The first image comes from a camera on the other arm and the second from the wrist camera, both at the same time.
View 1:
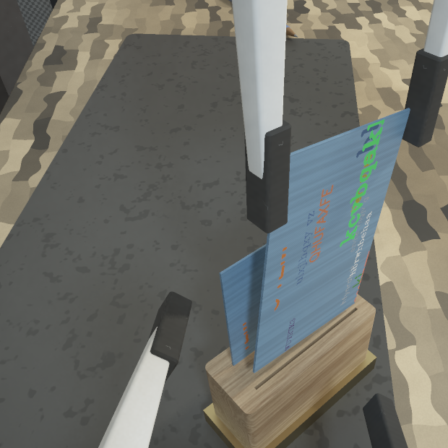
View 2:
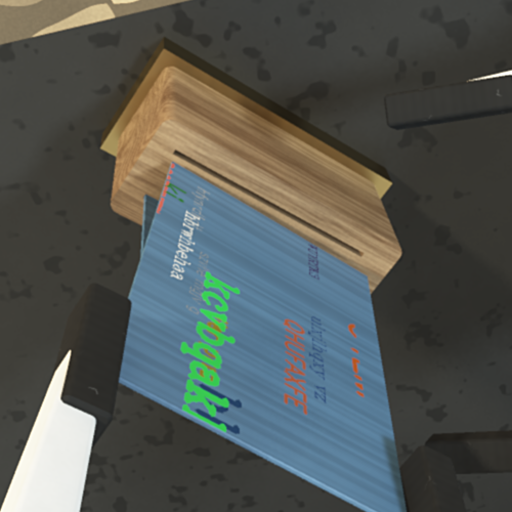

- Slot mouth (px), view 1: [309, 345]
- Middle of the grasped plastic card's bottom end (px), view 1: [307, 335]
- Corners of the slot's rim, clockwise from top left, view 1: [256, 385], [353, 308], [356, 310], [258, 388]
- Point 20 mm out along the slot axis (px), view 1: [311, 314]
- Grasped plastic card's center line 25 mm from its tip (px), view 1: [317, 289]
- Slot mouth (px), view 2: [272, 205]
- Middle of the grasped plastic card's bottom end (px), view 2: [271, 221]
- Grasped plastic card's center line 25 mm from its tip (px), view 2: [269, 270]
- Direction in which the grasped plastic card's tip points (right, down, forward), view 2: [-0.02, -0.38, 0.92]
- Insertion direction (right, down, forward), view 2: [-0.12, -0.46, 0.88]
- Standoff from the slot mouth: 5.9 mm
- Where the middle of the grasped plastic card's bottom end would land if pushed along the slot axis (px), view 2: [269, 209]
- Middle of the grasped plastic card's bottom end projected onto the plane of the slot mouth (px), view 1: [307, 343]

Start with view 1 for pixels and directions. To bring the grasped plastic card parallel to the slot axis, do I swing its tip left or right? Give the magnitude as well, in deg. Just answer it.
5.7° right

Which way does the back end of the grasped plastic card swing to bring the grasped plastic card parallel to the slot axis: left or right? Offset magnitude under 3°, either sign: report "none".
Left

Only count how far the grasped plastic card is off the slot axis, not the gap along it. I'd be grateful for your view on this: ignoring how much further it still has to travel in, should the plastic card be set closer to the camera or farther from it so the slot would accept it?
closer

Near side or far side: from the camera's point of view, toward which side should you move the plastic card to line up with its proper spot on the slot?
Near side

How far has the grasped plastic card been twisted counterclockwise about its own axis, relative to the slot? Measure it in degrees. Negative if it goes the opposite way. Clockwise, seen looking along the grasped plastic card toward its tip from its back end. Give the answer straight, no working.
0.8

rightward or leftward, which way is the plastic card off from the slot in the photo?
leftward

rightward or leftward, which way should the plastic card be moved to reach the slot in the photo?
rightward

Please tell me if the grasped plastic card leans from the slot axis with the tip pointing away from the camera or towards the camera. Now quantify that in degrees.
5.2° towards

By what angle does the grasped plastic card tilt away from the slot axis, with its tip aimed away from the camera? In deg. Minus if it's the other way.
-5.2
